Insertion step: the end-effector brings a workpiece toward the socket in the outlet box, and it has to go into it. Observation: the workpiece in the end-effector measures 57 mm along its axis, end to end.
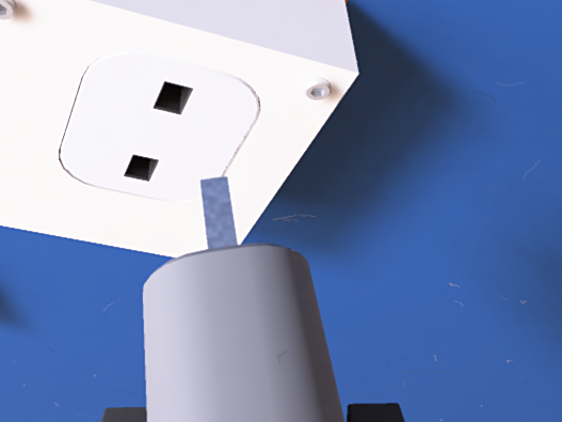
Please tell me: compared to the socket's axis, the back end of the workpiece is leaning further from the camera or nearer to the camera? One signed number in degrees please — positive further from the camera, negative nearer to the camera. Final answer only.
0.9
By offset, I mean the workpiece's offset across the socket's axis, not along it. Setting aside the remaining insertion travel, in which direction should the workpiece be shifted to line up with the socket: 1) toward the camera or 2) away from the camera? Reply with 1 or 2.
2
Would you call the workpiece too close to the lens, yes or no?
Yes
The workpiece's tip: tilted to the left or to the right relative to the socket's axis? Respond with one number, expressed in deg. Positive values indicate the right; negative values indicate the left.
-8.0
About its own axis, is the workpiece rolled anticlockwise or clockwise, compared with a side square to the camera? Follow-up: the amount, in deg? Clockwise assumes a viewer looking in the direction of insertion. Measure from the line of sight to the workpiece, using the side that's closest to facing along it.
Clockwise, 1.6°
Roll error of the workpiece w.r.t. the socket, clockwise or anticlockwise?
Anticlockwise
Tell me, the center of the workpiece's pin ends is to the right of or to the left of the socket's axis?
Right
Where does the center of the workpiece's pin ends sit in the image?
(217, 227)
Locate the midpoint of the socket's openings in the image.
(156, 135)
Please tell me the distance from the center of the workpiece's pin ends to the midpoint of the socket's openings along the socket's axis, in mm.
24 mm
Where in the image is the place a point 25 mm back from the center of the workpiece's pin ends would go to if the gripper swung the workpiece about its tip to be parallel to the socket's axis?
(212, 401)
